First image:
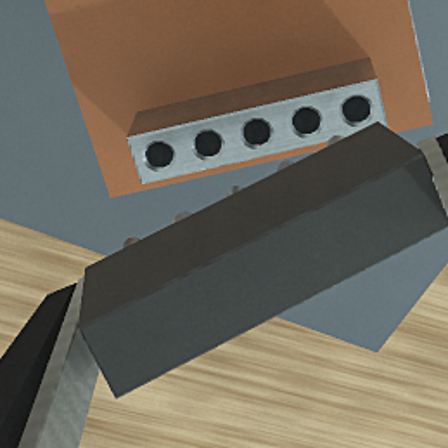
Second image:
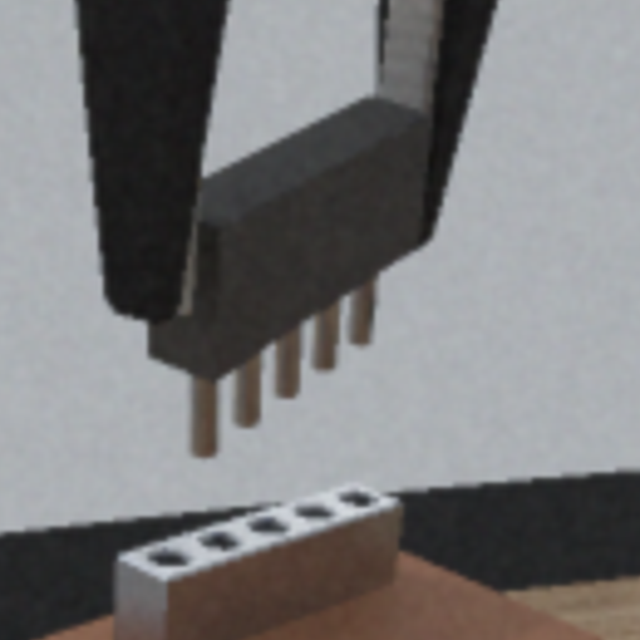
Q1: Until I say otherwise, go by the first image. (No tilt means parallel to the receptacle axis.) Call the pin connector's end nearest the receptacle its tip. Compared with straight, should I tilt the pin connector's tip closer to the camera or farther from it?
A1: Closer to the camera.
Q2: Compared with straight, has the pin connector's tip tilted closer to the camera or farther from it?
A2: Farther from the camera.
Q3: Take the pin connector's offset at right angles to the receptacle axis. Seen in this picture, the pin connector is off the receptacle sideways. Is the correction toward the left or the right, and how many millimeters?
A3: Toward the right, 2 mm
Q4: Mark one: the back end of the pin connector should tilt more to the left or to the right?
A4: left
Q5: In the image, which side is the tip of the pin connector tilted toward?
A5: Left
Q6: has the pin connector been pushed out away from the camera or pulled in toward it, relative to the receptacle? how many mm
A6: pushed out away from the camera, 3 mm
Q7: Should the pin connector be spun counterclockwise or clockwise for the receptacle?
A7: Clockwise
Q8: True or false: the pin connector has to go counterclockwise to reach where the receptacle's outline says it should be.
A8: False.
